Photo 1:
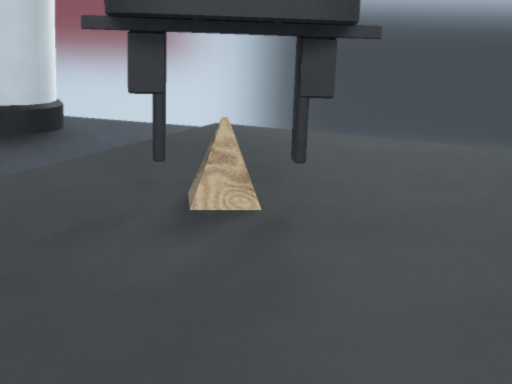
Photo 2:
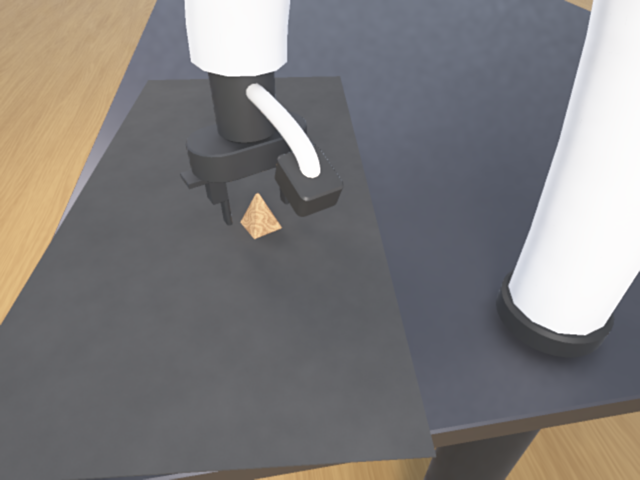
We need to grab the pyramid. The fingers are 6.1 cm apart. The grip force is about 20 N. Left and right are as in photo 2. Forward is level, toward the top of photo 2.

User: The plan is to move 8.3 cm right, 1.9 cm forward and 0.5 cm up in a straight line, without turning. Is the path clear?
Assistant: No
